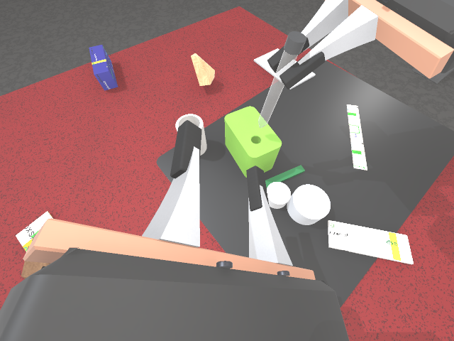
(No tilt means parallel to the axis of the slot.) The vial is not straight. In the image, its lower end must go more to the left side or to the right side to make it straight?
right

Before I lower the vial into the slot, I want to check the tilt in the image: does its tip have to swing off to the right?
Yes

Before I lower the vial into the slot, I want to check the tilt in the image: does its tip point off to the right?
No

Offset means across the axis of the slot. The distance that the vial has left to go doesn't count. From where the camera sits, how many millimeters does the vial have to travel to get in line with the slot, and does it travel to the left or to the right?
1.9 mm, to the left

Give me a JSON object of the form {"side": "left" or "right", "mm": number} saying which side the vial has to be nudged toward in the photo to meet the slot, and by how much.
{"side": "left", "mm": 1.9}

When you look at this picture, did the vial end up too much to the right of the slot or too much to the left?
right

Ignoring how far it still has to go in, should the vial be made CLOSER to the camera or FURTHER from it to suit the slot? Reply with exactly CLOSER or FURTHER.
CLOSER

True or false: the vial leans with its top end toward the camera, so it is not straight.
True
